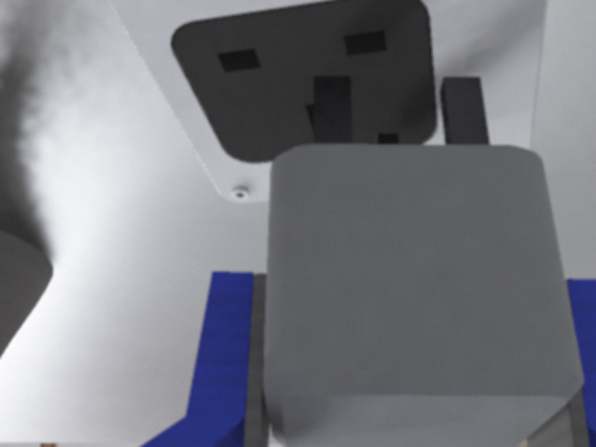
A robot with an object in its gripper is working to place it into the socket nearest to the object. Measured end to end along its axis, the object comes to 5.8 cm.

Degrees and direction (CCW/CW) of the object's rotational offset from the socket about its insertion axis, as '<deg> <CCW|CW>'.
12 CW
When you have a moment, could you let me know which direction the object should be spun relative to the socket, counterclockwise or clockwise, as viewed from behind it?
Counterclockwise
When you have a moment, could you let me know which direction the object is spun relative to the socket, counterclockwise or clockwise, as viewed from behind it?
Clockwise
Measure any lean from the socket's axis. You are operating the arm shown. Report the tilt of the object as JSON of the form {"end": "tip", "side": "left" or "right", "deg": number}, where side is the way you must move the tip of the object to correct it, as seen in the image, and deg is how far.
{"end": "tip", "side": "right", "deg": 2}
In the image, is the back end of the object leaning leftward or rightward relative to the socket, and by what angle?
Rightward, 2°
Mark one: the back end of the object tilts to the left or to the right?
right
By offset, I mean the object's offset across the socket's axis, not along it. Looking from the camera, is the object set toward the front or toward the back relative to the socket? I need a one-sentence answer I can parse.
It is set toward the back.
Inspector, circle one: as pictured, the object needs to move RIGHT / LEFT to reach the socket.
Left
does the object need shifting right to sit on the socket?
no
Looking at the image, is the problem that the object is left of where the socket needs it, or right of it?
It's right of it.
